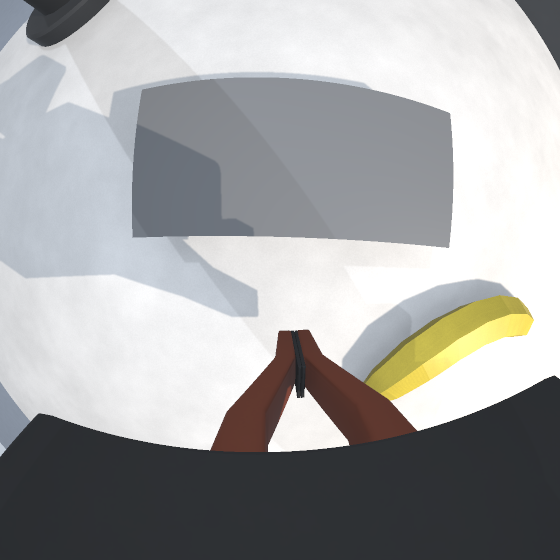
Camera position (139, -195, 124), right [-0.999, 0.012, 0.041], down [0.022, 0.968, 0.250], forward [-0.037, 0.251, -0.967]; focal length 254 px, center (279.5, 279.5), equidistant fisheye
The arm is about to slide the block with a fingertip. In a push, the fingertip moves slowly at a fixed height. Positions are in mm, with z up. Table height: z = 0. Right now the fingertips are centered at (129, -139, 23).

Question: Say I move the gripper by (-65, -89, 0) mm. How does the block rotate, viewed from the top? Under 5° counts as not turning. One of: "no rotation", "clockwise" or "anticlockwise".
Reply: anticlockwise
